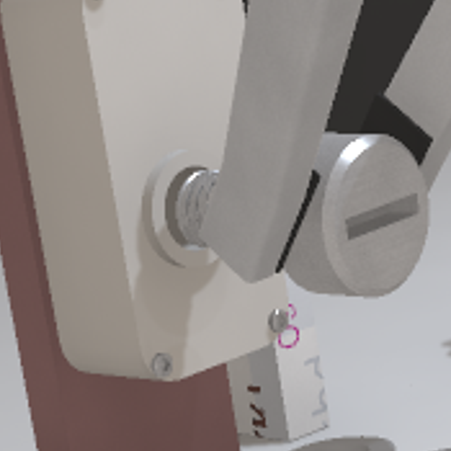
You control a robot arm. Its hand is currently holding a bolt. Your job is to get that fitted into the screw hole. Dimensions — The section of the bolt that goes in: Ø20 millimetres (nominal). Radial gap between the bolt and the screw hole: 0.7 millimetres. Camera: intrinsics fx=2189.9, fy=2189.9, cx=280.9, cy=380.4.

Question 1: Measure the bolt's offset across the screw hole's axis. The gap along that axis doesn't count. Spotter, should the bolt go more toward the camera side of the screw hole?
No
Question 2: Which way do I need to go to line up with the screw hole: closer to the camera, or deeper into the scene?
Deeper into the scene.
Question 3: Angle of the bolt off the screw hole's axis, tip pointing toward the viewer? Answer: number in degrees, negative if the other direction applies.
+2
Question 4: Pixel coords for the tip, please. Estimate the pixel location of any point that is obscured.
(202, 208)
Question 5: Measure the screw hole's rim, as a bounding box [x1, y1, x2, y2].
[164, 166, 226, 250]
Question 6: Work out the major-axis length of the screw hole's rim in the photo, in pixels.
85 px
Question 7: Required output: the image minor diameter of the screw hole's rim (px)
62 px
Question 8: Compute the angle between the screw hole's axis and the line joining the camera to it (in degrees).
43 degrees
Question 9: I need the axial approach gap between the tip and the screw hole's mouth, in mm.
5.5 mm
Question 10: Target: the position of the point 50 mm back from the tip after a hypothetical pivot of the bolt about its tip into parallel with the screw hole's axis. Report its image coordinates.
(347, 211)
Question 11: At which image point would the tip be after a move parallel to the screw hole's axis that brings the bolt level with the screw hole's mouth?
(187, 208)
